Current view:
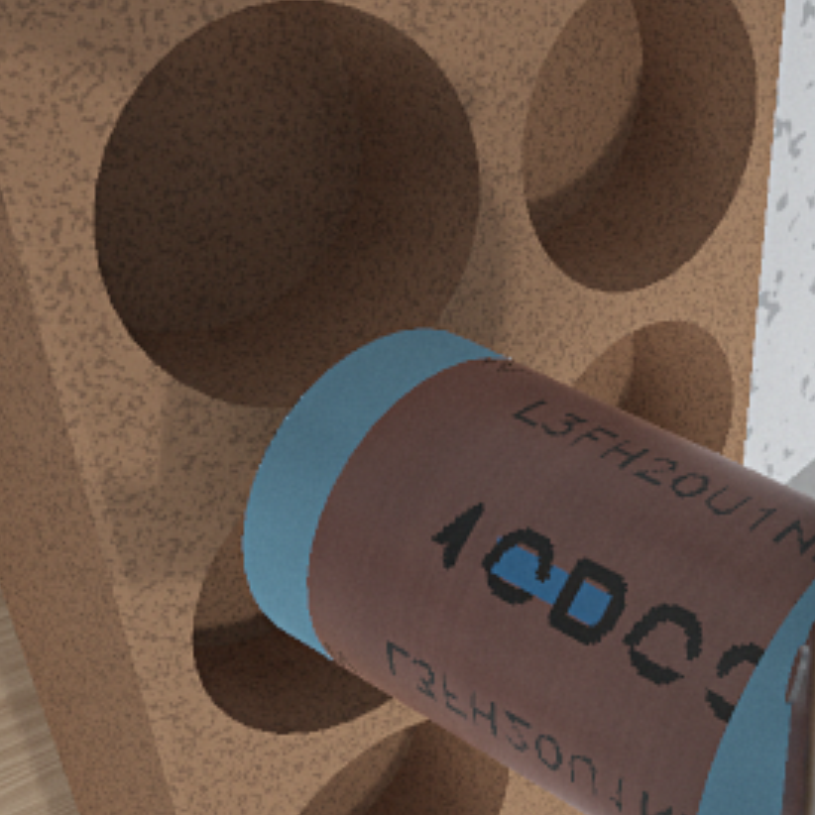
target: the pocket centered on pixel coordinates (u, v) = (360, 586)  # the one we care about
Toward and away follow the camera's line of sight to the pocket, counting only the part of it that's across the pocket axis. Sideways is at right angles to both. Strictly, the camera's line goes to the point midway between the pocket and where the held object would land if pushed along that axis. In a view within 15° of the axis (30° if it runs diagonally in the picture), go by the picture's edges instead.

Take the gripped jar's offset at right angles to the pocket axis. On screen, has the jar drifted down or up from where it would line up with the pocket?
Up
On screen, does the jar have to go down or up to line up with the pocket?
Down
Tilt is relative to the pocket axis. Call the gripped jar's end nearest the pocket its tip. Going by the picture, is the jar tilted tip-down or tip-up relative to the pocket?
tip-down
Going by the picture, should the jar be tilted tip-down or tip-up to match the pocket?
tip-up
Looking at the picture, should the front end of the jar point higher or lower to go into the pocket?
higher
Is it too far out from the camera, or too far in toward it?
Too far in toward the camera, 21.6 mm.
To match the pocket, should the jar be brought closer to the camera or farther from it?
Farther
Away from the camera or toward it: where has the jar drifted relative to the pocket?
Toward it
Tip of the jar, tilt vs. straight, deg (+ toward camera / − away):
6°
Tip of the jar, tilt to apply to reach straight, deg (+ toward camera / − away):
-6°
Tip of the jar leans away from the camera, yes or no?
No
